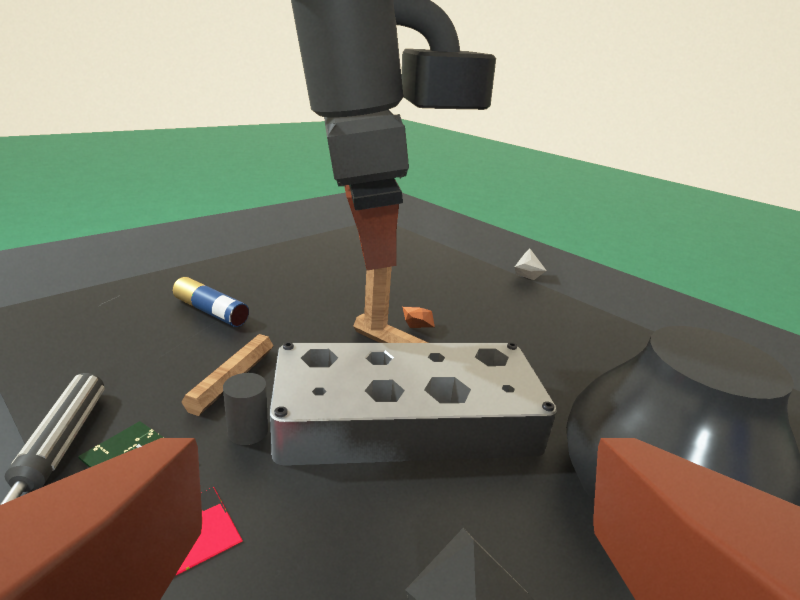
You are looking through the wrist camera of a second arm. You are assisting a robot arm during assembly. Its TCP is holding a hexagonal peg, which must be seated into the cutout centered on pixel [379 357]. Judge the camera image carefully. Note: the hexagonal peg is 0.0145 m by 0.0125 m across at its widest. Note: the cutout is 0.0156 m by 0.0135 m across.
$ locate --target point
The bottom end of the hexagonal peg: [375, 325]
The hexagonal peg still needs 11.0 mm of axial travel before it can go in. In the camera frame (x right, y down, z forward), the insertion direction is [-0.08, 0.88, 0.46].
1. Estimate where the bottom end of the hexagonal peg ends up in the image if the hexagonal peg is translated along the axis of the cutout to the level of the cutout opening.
[374, 340]

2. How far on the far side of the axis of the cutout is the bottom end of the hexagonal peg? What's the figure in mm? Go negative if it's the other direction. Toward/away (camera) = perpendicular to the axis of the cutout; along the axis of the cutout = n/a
18.7

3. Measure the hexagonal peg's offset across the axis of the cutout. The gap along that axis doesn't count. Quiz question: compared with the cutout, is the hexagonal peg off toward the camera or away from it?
Away from it

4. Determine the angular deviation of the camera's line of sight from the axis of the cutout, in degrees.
56

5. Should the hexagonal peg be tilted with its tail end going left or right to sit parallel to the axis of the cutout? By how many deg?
1° right

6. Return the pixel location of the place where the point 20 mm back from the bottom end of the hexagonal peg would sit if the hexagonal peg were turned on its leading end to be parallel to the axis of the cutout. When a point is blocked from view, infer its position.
[377, 295]

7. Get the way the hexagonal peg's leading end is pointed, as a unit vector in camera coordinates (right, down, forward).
[-0.07, 0.88, 0.47]

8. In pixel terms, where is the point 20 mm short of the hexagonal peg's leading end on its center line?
[377, 296]
